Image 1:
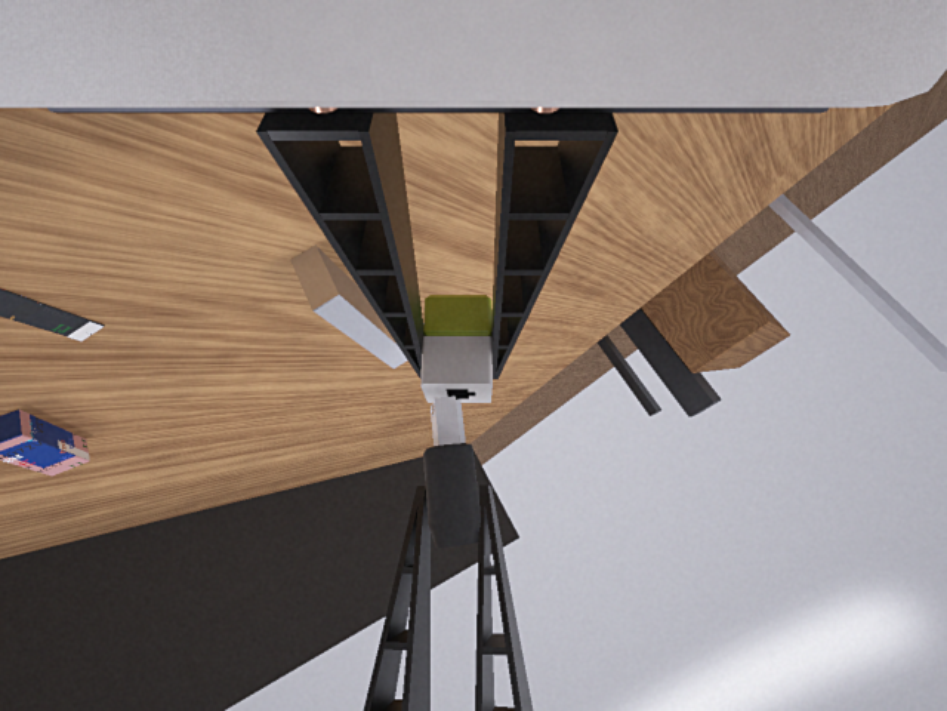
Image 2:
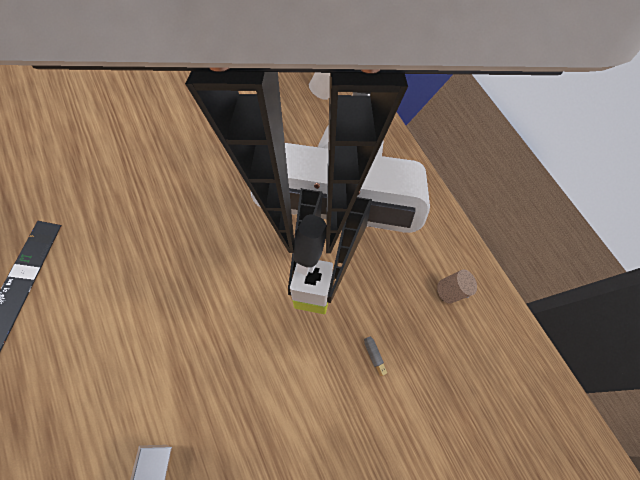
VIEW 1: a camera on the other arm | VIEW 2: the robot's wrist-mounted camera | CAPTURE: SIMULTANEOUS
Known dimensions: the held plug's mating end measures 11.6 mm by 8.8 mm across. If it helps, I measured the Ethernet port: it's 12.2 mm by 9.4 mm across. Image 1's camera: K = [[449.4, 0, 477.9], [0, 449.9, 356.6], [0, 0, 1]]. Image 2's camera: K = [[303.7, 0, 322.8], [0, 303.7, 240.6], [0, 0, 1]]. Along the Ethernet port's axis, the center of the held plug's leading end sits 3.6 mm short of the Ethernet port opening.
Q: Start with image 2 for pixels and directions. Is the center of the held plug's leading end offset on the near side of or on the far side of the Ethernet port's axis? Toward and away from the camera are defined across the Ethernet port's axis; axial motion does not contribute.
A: far side

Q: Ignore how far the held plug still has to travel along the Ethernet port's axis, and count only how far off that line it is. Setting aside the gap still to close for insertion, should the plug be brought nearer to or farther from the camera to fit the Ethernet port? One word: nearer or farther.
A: nearer

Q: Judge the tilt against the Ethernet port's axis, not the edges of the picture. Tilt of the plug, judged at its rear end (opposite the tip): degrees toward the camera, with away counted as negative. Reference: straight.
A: 2°

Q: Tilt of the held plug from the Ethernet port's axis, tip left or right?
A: left

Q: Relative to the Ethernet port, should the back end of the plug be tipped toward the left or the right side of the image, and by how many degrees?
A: Toward the left side, 7 degrees

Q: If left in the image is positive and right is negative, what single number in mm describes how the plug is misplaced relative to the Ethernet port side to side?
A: +3.5 mm

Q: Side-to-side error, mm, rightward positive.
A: -3.5 mm

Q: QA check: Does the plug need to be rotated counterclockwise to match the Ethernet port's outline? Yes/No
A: Yes

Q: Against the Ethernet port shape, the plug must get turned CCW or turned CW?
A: CCW
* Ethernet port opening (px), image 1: x=457, y=394
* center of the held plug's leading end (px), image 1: x=442, y=401
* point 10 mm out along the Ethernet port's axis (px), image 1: x=457, y=424
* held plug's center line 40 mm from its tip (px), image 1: x=455, y=534
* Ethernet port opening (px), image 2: x=312, y=275
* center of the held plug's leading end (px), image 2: x=305, y=266
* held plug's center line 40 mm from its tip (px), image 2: x=311, y=229
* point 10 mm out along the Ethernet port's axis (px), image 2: x=311, y=267
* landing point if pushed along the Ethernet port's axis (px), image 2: x=305, y=269
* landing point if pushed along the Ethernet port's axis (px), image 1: x=442, y=391
